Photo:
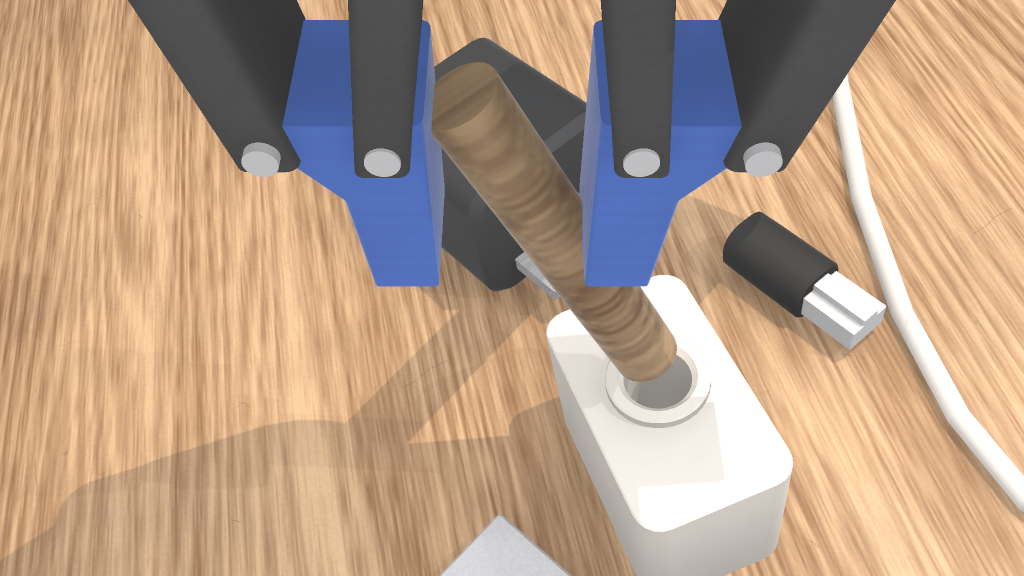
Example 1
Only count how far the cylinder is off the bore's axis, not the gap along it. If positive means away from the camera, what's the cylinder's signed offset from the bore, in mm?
-1 mm

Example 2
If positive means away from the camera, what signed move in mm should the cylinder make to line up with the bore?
+1 mm

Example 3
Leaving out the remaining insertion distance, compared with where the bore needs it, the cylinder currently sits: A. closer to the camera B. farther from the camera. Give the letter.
A

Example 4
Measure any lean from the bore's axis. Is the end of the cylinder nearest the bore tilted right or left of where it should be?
right

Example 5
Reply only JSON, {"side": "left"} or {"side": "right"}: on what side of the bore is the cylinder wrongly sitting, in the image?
{"side": "left"}

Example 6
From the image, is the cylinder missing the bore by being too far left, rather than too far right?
Yes
